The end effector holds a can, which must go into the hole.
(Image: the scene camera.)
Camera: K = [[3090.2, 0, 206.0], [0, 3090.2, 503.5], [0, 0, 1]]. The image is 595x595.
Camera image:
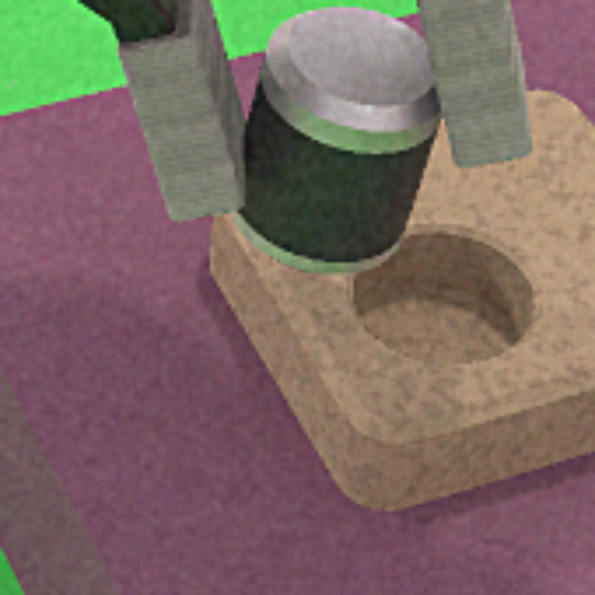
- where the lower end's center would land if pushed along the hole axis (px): (302, 305)
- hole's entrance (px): (444, 292)
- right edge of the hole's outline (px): (535, 305)
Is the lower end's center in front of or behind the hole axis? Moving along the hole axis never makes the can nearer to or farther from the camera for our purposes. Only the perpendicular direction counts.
in front
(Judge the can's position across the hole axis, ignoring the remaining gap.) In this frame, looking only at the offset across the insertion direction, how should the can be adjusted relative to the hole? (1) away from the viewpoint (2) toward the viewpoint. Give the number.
1
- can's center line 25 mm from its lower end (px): (360, 64)
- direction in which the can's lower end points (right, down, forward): [-0.20, 0.67, 0.72]
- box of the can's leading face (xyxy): [240, 175, 383, 274]
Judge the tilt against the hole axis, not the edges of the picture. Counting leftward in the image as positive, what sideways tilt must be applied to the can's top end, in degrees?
7°
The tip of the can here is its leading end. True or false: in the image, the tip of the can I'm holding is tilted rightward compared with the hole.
False
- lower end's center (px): (312, 224)
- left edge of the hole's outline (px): (353, 279)
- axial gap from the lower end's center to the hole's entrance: 14.1 mm
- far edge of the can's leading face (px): (319, 177)
